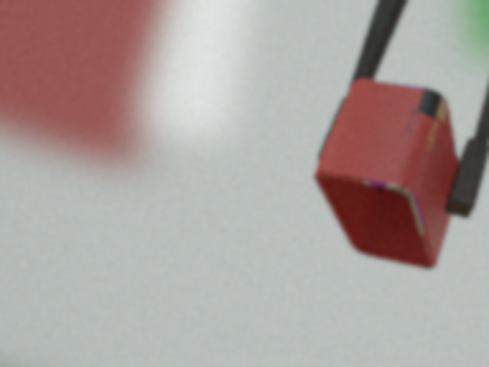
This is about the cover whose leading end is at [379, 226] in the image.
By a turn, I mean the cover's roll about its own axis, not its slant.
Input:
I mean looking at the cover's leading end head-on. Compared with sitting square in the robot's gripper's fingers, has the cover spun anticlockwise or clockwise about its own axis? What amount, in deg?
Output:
17° anticlockwise
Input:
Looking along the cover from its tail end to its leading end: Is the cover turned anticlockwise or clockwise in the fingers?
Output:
clockwise
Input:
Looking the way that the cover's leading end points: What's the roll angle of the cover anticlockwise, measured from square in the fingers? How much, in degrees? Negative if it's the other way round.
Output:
-17
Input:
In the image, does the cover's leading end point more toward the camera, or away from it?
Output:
toward
